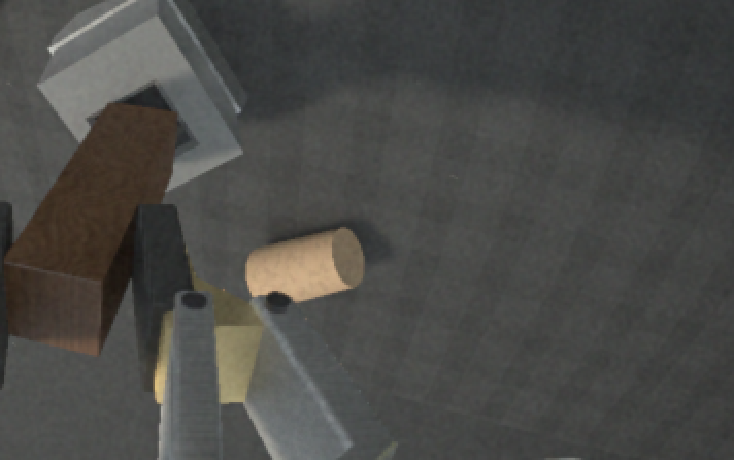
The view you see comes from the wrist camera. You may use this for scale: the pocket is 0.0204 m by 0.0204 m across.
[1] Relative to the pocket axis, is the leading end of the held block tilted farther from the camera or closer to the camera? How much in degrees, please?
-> 1° closer
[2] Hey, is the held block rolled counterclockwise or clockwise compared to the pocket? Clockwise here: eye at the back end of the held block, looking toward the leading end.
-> Clockwise
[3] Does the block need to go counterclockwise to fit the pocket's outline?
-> Yes
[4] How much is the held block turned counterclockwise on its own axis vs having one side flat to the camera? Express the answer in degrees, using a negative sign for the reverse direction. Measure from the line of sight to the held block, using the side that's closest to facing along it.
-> 21
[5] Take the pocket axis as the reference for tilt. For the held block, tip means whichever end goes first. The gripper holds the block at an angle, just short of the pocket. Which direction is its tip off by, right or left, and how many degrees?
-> Right, 11 degrees
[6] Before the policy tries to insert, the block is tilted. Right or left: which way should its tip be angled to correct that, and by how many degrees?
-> Left, 11 degrees
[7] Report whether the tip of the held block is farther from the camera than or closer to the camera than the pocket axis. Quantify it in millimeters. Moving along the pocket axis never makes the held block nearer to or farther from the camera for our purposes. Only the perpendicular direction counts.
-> 1.0 mm farther
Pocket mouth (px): [142, 131]
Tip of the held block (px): [141, 138]
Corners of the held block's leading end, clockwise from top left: [109, 101], [178, 111], [172, 173], [106, 162]
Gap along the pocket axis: 2.1 mm
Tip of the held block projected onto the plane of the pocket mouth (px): [141, 134]
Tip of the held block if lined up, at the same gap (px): [142, 134]
